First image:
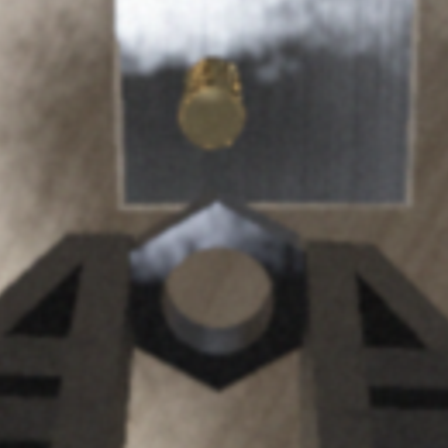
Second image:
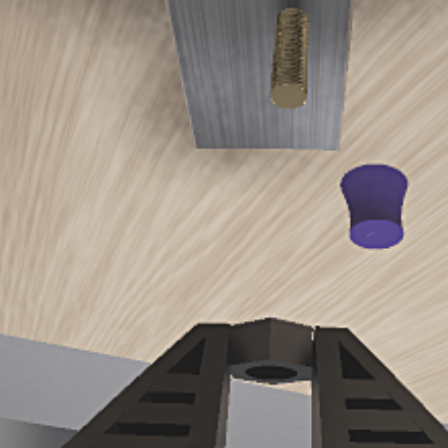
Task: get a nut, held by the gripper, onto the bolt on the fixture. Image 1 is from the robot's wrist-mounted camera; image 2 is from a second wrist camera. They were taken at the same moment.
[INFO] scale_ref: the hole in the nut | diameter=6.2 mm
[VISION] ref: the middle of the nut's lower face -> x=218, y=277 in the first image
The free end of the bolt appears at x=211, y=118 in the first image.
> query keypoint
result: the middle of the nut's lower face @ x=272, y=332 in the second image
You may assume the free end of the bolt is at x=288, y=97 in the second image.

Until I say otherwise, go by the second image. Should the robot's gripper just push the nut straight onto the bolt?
Not yet. Swing the nut's tail end 4.2° towards the camera, pivoting on its leading end. Shift the nut 0.6 mm right and 1.5 mm away from the camera. Then push it straight on.
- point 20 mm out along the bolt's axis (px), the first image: x=211, y=168
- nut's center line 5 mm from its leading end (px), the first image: x=217, y=300
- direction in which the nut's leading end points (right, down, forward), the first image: [-0.01, -0.36, 0.93]
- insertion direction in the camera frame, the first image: [-0.02, -0.43, 0.90]
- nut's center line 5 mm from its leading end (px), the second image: x=271, y=372
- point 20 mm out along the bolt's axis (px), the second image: x=283, y=194
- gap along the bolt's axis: 42.0 mm
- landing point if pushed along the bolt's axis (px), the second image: x=285, y=90
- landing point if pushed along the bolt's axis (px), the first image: x=217, y=134
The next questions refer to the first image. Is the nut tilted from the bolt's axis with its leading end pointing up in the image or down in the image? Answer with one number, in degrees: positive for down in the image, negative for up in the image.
4.2
